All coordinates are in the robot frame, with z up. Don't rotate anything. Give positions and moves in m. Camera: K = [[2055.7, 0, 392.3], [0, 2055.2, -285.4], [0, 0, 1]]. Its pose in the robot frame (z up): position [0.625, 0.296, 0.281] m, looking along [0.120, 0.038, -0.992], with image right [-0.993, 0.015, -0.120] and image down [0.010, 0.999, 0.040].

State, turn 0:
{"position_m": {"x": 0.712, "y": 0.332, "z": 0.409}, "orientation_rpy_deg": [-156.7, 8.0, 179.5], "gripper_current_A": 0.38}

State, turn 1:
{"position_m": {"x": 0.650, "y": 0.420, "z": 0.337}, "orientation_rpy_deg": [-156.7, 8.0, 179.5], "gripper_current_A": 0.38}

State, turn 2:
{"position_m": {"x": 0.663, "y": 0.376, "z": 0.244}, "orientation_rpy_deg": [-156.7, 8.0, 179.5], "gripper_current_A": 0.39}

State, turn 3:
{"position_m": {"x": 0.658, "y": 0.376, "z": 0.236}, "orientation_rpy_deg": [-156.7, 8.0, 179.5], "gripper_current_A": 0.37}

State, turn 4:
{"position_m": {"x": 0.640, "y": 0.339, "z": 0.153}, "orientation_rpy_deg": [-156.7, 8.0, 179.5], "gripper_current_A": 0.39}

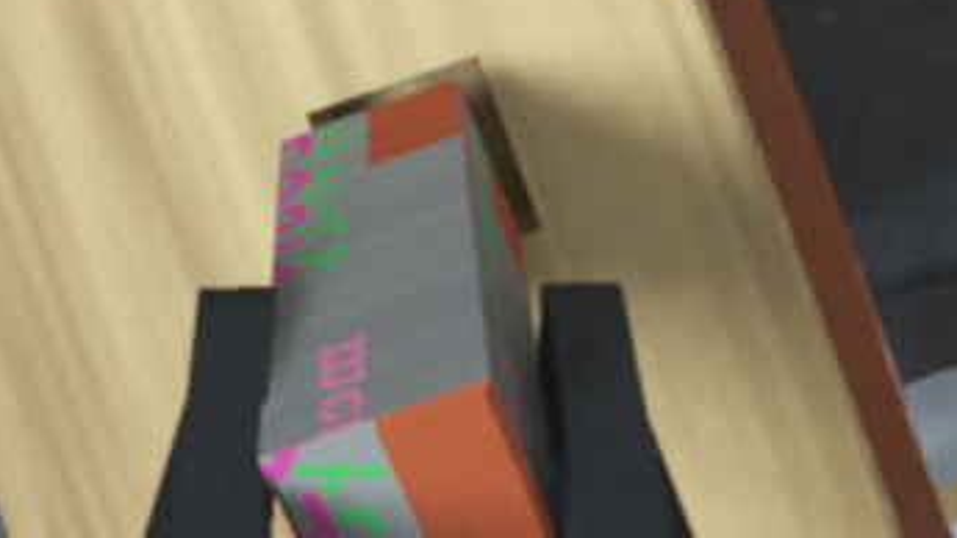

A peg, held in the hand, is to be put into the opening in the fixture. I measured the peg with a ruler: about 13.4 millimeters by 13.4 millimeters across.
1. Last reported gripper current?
0.39 A

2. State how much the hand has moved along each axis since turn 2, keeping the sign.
{"x": -0.023, "y": -0.037, "z": -0.091}

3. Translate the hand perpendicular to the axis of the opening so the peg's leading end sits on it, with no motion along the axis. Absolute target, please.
{"x": 0.639, "y": 0.338, "z": 0.153}

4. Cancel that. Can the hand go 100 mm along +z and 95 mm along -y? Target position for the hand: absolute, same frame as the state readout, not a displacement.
{"x": 0.640, "y": 0.244, "z": 0.253}
